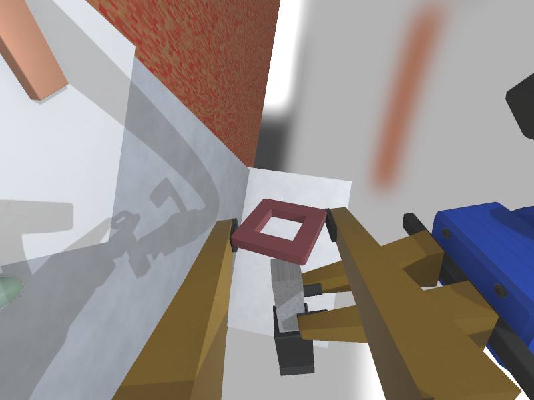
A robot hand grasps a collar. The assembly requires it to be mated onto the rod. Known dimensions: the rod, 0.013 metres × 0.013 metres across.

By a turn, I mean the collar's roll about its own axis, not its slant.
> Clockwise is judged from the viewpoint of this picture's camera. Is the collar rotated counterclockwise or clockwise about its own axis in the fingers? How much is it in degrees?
26.8 degrees clockwise

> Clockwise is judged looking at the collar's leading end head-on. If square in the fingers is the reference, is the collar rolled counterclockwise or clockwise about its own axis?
Counterclockwise

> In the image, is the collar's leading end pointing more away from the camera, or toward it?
Away
